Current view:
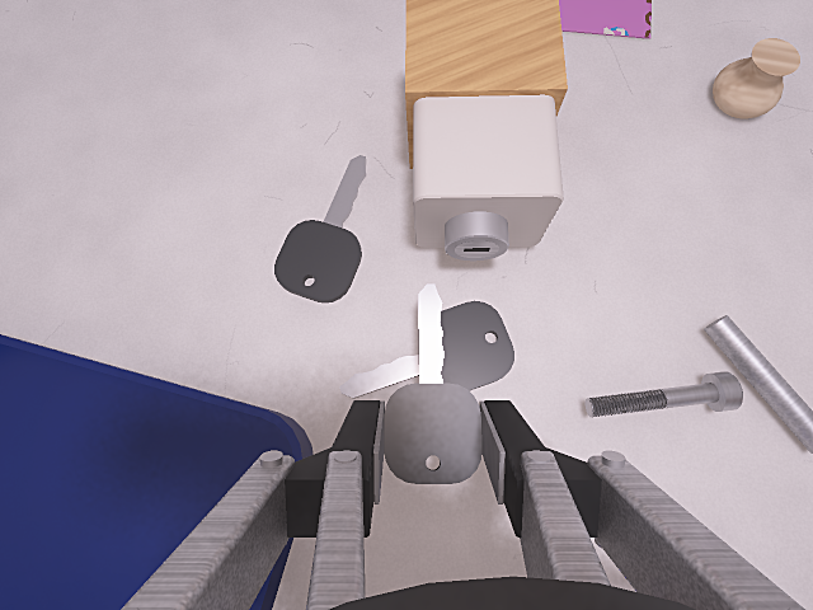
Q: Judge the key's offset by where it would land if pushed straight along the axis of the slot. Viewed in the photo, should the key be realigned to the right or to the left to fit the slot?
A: Right
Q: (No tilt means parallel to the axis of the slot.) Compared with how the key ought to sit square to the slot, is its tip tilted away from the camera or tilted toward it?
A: Toward it
